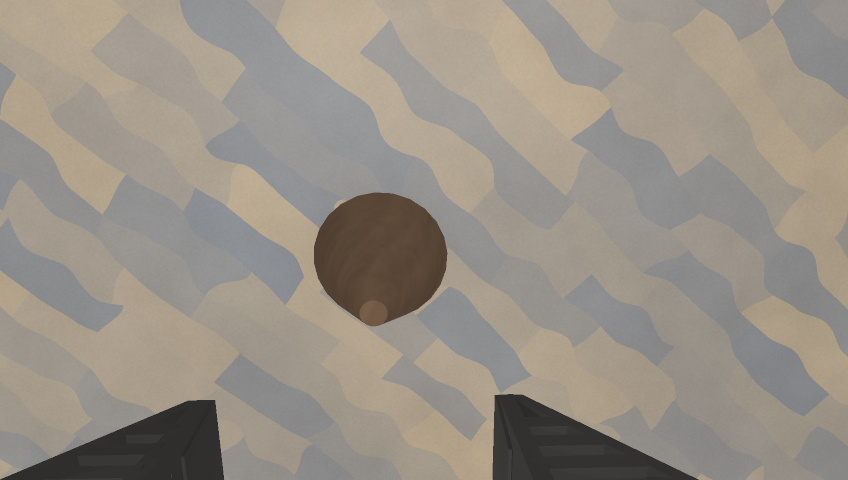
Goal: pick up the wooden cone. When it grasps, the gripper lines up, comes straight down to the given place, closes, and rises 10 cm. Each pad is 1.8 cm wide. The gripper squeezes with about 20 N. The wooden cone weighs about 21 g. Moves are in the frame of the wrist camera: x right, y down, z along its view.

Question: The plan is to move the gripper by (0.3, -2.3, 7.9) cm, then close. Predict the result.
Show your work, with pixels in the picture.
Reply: Open fingertips: (312, 285) and (474, 282)
Their height above the table: 2.9 cm
Way in: clear.
The fingers overlap it by 2.0 cm from their tips.
Width at the pads: 2.3 cm
Once gripped, the pads press on it about 20° from head-on.
Weight: about 21 g
Center of mass: (378, 271), 0.1 cm horizontally from the middle of where it's gripped
The pads can hold that.
Answer: It's held firmly, and lifts cleanly.
